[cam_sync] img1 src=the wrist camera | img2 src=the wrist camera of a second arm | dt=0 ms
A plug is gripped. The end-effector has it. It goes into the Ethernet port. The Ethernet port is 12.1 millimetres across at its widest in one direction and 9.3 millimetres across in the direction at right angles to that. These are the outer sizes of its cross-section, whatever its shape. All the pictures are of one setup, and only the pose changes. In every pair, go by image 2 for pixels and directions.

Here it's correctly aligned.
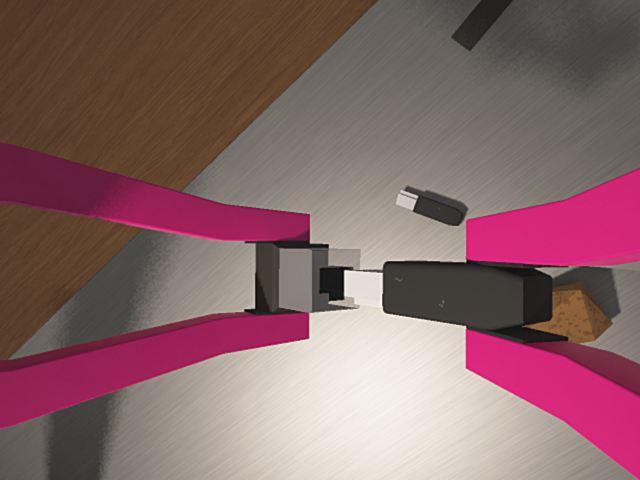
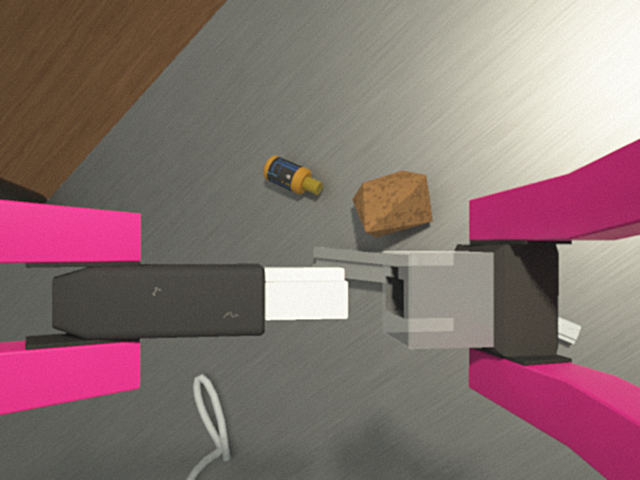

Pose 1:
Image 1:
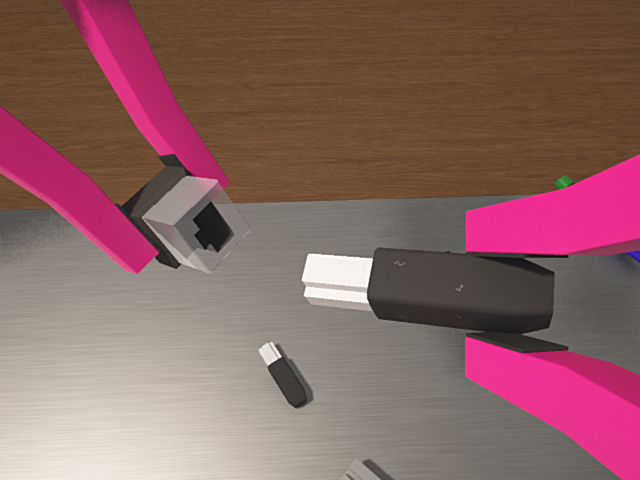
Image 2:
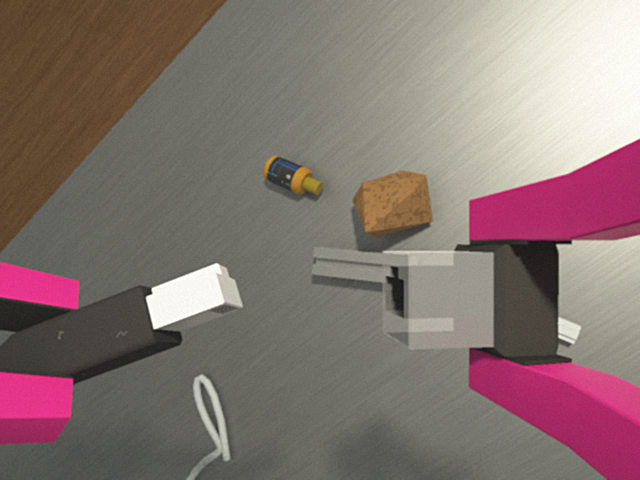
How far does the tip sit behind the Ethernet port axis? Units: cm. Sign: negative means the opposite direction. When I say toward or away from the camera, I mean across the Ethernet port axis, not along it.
0.9
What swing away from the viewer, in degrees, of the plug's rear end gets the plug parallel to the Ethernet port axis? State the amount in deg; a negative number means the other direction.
-17.3
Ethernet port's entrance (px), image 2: (394, 296)
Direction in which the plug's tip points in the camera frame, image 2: [0.93, -0.35, -0.10]
